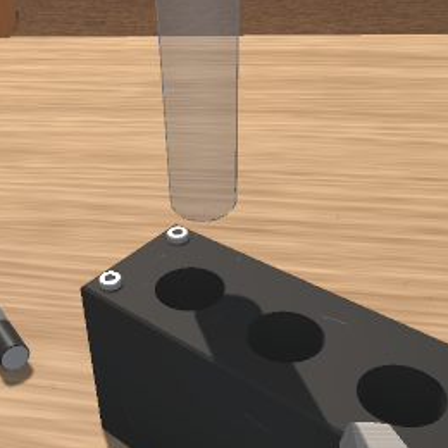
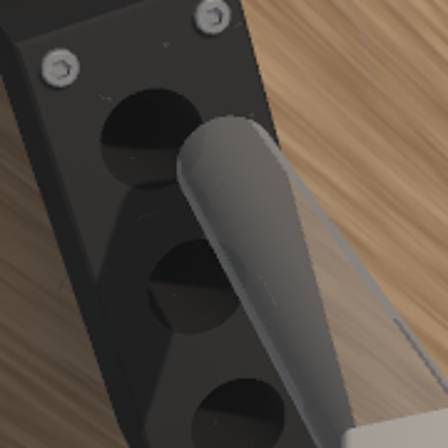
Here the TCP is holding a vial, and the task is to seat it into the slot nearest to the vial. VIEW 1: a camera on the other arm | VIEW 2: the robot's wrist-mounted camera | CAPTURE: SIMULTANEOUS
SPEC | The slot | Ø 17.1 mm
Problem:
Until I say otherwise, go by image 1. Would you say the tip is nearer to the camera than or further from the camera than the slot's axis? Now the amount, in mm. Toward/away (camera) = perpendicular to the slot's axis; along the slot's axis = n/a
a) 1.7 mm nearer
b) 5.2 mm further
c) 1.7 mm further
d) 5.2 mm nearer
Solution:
b

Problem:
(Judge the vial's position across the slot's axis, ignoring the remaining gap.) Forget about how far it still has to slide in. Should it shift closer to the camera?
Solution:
Yes

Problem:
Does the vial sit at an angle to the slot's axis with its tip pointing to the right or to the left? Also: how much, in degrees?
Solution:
1° right

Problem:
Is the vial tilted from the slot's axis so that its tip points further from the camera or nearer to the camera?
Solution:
Further
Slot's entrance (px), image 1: x=189, y=288
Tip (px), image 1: x=203, y=203
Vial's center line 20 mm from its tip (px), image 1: x=201, y=126
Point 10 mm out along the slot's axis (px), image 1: x=188, y=254
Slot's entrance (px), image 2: x=153, y=139
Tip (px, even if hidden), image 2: x=225, y=161
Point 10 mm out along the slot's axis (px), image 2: x=168, y=158
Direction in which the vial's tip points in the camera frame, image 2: [-0.32, -0.30, 0.90]
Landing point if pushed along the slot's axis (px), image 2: x=188, y=122
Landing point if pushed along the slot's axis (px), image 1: x=204, y=274
